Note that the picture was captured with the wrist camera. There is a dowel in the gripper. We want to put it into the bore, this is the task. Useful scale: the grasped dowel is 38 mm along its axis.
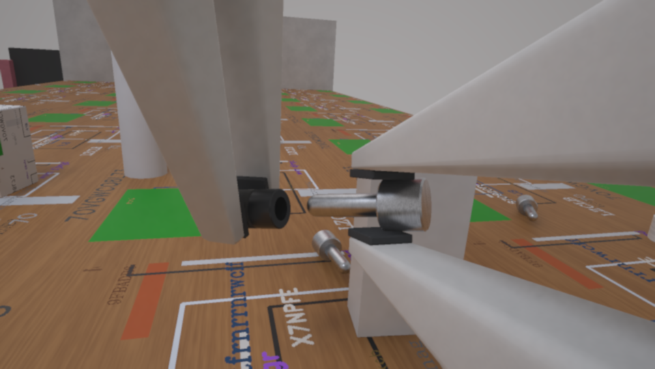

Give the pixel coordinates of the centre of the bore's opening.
(281, 208)

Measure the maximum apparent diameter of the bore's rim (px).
24 px

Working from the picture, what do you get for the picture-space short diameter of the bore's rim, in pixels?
13 px

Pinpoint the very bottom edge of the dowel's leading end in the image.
(308, 210)

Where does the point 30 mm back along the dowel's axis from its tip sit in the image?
(398, 204)

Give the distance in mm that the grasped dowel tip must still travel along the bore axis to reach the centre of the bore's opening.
8.7 mm

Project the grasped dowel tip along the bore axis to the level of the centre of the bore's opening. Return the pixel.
(284, 205)

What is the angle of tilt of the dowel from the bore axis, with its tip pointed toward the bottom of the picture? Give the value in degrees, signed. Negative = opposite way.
0.0

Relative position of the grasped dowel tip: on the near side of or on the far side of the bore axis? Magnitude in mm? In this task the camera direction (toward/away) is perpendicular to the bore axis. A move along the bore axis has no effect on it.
far side, 2.4 mm

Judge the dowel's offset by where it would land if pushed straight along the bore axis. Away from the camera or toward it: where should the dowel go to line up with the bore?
Toward it

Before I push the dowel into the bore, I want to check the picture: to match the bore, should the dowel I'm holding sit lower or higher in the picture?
lower

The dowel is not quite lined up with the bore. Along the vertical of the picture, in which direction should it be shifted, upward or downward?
Downward

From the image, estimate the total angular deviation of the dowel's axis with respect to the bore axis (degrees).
0.4°
